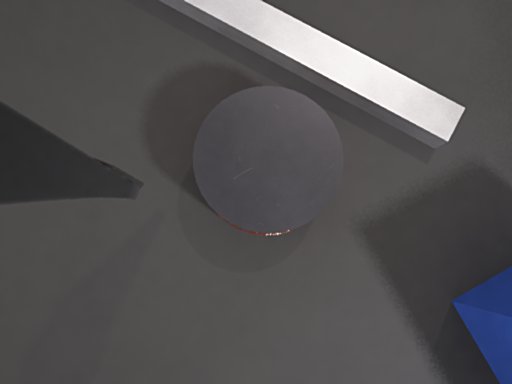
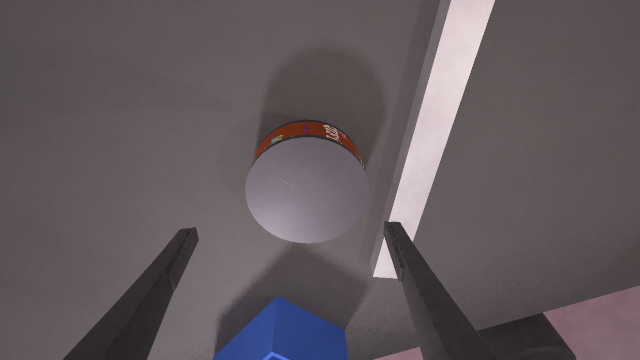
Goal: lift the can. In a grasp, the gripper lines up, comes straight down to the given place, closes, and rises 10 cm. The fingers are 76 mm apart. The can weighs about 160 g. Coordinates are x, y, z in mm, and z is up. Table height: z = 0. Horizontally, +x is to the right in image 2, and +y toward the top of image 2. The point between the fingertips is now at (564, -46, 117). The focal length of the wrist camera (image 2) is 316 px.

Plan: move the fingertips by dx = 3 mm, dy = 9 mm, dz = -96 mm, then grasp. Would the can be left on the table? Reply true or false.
true
